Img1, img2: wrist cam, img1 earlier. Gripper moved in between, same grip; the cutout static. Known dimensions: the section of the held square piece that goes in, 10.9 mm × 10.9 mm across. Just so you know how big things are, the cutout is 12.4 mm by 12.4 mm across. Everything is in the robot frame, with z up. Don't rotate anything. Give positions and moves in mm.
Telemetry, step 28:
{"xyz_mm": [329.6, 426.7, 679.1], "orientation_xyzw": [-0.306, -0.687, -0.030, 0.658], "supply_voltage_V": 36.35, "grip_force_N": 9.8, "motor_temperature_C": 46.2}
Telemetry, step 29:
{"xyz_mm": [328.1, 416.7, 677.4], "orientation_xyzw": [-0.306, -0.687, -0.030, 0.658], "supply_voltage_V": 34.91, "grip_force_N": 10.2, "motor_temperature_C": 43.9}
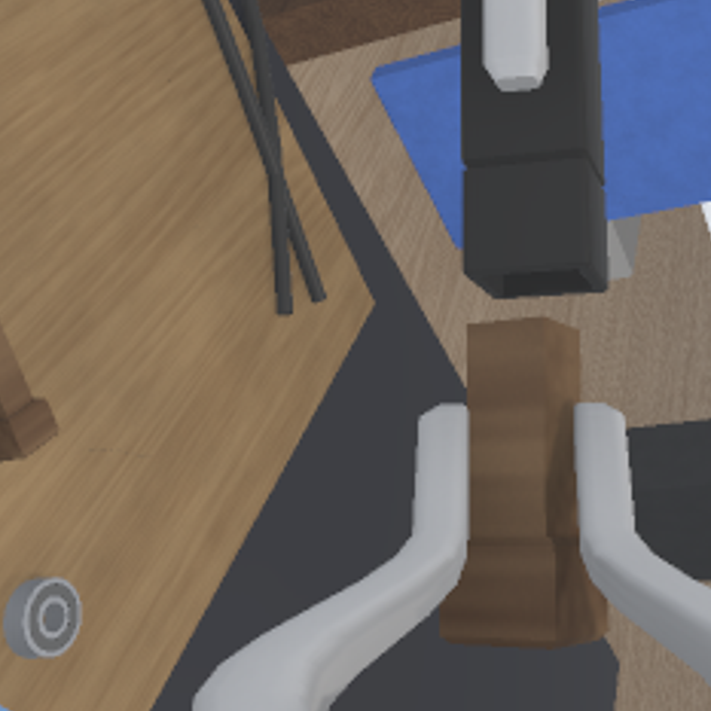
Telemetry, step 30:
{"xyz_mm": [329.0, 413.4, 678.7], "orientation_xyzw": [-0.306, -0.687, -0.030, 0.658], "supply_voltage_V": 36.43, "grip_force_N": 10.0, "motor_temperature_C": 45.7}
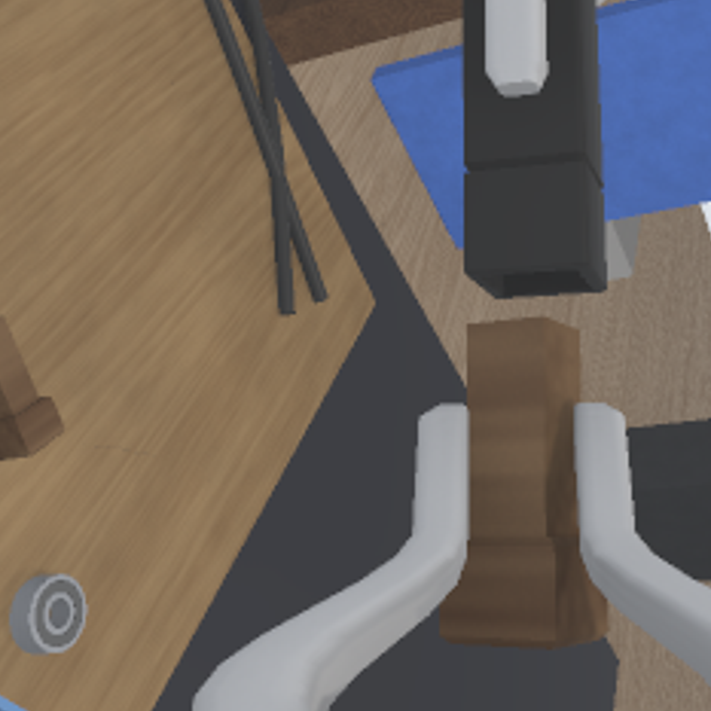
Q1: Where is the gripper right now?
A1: [329.0, 413.4, 678.7]
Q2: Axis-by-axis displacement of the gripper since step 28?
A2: [-0.6, -13.3, -0.4]
